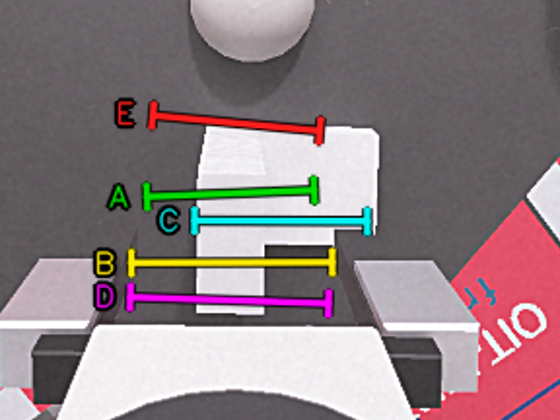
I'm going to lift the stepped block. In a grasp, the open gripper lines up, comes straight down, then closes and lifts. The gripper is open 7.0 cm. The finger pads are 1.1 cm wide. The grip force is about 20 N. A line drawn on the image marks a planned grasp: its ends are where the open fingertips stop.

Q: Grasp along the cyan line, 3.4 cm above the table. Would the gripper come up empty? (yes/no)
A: no
